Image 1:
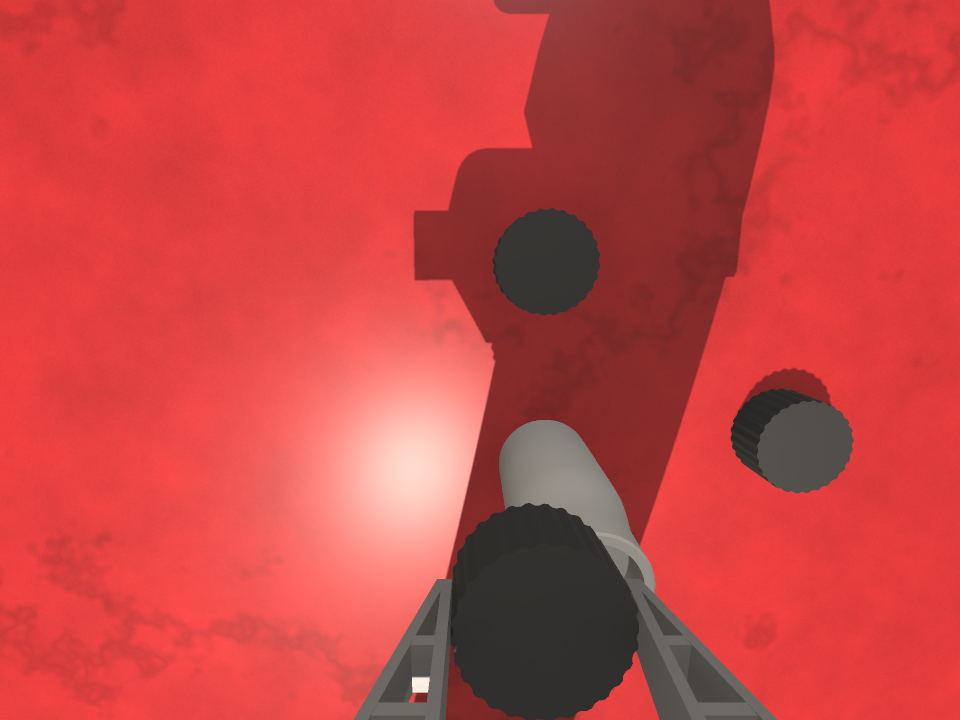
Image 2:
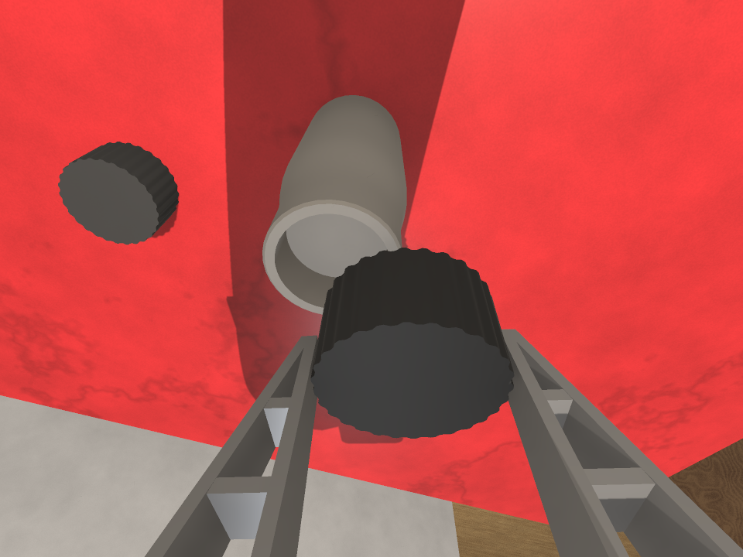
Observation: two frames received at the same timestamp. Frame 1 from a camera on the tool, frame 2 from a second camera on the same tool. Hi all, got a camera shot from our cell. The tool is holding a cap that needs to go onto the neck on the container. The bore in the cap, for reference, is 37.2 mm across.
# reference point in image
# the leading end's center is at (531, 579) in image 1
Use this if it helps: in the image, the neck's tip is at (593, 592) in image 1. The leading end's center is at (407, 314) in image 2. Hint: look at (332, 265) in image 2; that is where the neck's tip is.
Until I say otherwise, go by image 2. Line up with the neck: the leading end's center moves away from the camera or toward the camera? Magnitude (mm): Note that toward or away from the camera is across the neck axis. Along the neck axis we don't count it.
8.2 mm toward

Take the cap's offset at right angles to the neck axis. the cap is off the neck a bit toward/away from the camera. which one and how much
away, 8.2 mm

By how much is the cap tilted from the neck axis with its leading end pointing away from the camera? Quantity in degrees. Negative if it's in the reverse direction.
-4.0

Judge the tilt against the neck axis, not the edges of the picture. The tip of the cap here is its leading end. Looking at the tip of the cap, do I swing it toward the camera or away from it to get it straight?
Away

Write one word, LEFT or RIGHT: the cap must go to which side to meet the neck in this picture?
LEFT

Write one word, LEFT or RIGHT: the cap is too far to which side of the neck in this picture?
RIGHT

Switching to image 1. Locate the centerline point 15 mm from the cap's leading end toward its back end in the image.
(541, 615)

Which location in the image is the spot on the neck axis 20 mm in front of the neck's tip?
(613, 645)

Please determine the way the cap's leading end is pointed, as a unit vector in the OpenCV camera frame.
[-0.04, -0.11, 0.99]

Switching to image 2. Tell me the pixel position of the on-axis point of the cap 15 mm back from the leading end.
(409, 364)

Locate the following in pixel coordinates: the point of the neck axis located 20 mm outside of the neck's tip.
(323, 320)

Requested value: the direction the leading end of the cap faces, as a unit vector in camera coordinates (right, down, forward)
[0.04, -0.65, 0.76]

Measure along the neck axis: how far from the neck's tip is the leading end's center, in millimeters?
8.1 mm

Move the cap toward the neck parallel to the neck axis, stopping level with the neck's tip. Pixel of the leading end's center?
(405, 293)

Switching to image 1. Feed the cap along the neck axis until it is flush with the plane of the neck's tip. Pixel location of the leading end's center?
(527, 561)

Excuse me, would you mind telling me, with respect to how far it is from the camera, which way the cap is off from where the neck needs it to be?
Too near the camera

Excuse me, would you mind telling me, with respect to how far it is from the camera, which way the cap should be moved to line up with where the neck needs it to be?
Farther from the camera
